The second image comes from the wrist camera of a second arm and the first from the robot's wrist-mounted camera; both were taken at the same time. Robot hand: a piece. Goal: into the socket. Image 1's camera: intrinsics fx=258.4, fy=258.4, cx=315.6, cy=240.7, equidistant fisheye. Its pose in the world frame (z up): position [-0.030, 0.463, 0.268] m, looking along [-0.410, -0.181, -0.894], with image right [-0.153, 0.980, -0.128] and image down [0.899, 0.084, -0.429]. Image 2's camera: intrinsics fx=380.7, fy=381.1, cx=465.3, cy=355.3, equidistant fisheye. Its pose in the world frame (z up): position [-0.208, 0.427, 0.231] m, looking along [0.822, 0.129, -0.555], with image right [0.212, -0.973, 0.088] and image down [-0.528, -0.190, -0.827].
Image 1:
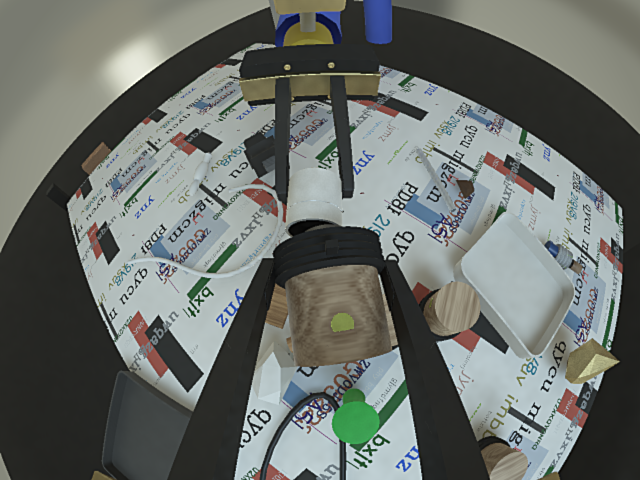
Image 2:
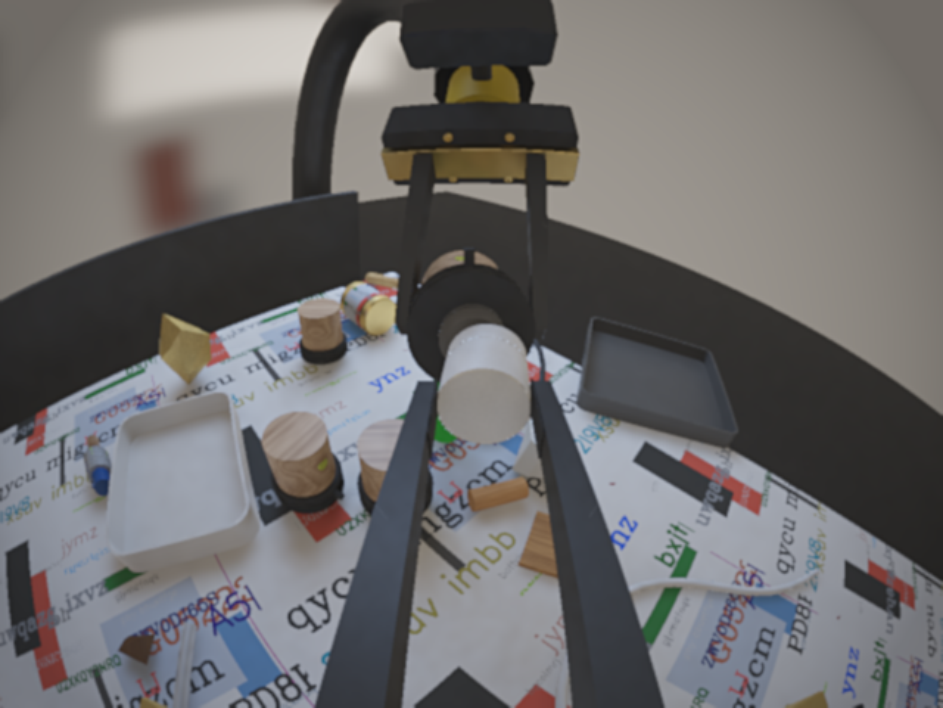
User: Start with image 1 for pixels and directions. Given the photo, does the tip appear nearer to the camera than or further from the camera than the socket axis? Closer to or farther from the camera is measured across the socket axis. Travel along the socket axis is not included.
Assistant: Nearer

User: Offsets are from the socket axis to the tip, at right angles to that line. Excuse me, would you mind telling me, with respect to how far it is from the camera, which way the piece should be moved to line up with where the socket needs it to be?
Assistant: Farther from the camera

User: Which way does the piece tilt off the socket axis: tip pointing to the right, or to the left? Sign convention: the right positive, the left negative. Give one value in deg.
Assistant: -9.0

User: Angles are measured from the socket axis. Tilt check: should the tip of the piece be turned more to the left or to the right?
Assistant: right

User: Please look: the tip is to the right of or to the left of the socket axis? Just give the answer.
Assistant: Right

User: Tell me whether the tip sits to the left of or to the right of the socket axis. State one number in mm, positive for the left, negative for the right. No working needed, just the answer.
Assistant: -5
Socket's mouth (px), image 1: [314, 231]
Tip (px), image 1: [324, 234]
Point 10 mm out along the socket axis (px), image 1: [313, 249]
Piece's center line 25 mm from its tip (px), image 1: [332, 283]
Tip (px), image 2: [473, 344]
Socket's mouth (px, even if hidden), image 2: [487, 360]
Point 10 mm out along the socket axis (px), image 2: [487, 347]
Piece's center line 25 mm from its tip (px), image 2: [468, 318]
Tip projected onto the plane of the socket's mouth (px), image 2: [473, 349]
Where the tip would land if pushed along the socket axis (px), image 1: [324, 227]
